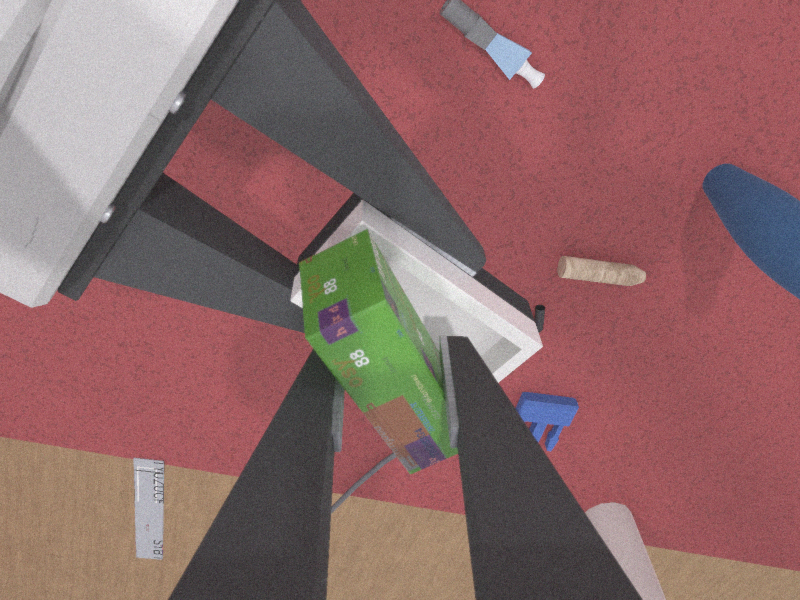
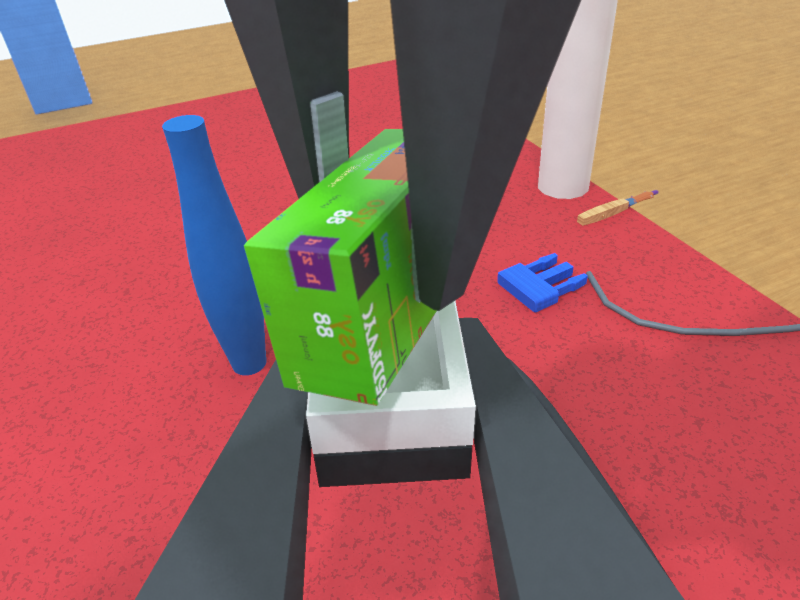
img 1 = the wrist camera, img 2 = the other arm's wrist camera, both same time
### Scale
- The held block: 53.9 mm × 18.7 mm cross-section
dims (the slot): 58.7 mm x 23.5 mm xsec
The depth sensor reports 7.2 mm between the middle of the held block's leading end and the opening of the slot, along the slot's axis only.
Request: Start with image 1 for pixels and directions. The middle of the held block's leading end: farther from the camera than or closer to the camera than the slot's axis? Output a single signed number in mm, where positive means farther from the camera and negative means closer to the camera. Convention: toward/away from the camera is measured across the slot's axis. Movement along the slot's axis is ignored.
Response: -8.7

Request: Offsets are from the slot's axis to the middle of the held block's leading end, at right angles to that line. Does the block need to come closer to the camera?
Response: No.

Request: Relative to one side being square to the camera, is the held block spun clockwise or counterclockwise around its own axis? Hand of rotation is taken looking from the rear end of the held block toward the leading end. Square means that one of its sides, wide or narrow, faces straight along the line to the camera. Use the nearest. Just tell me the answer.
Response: Counterclockwise

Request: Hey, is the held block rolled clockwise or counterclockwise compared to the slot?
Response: Clockwise

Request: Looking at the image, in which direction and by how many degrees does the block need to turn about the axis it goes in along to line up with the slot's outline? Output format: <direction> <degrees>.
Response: counterclockwise 25

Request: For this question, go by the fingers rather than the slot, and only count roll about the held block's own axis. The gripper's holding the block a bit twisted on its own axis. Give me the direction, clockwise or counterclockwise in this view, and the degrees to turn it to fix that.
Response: Clockwise, 24°

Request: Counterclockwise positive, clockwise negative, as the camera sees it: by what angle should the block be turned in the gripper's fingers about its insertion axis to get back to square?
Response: -24°

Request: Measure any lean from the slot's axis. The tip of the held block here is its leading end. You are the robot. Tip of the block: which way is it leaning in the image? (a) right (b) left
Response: b

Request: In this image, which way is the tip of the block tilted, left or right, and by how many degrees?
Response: Left, 8 degrees
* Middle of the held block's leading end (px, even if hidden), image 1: (380, 319)
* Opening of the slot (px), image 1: (421, 325)
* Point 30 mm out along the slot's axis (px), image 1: (428, 401)
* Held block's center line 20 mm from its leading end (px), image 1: (392, 369)
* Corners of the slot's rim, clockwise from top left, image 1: (365, 242), (522, 349), (467, 394), (312, 299)
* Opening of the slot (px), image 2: (385, 299)
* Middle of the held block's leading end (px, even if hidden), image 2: (390, 314)
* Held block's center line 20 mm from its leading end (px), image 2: (377, 227)
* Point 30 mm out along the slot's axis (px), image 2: (379, 183)
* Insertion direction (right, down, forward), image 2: [0.03, 0.78, 0.62]
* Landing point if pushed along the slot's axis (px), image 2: (392, 339)
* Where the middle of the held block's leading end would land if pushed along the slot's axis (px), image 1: (380, 303)
